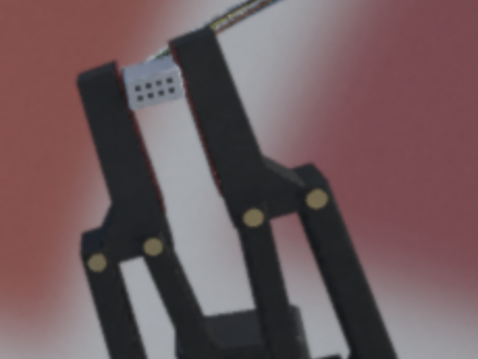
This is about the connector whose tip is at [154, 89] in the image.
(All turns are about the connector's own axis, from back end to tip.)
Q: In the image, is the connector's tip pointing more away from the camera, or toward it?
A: toward

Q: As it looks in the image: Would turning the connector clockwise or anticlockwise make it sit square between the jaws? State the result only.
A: anticlockwise
